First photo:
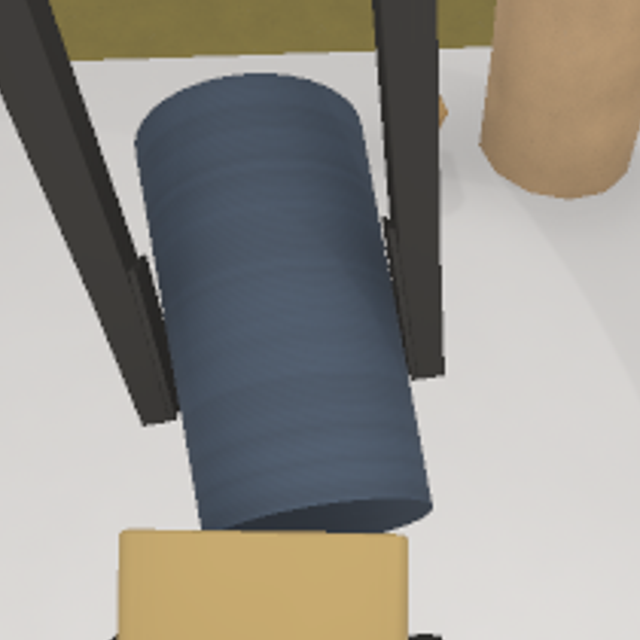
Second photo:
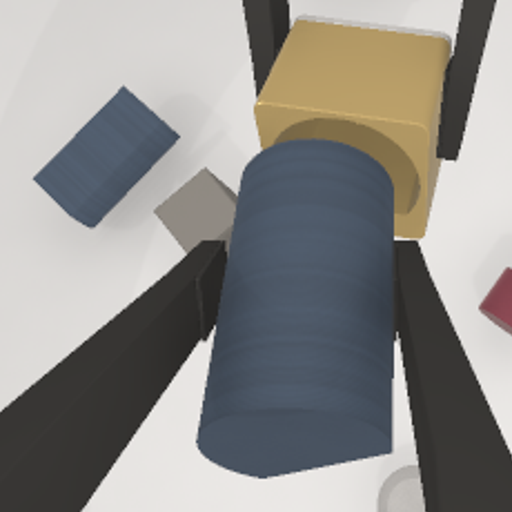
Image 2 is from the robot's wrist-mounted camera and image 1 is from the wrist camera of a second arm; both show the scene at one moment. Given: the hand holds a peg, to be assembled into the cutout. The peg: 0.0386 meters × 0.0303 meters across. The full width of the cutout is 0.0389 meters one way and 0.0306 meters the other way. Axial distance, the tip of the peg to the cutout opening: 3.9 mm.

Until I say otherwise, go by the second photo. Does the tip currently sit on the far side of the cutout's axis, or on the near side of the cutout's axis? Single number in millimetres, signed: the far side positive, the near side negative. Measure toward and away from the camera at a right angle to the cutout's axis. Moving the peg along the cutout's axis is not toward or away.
4.8
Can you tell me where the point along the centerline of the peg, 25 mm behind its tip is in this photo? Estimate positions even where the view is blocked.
[311, 274]
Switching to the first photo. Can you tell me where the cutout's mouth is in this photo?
[280, 548]
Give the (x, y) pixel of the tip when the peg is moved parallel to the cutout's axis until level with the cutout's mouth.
[319, 551]
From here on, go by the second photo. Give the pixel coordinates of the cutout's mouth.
[344, 177]
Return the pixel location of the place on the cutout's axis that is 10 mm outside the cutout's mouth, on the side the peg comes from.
[334, 206]
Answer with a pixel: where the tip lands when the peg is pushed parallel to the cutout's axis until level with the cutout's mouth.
[322, 182]
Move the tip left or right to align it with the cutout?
Right
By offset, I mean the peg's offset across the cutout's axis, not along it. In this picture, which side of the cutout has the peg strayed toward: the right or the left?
It has strayed toward the left.
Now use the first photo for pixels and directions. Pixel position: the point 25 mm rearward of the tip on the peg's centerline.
[294, 384]
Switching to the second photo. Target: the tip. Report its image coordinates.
[318, 193]
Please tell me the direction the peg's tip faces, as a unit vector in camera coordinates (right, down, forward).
[-0.01, -0.81, 0.59]
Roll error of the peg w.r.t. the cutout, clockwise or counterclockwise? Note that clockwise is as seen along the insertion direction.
Counterclockwise
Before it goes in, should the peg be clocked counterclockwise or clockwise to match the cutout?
clockwise
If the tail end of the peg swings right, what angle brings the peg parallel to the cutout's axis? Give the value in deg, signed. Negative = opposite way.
-11.1
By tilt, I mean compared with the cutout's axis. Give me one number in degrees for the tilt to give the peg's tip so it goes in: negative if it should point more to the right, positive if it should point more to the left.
-11.1°
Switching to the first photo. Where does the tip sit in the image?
[320, 528]
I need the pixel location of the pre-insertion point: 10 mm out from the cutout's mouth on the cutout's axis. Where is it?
[281, 487]
